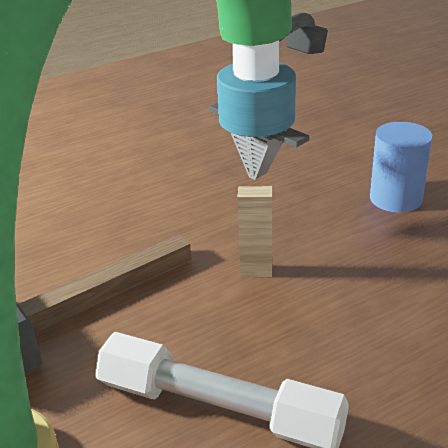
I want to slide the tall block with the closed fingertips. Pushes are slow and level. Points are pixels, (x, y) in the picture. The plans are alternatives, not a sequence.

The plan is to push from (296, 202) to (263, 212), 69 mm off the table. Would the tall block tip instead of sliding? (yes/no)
yes

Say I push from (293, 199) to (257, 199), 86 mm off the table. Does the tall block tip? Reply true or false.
true
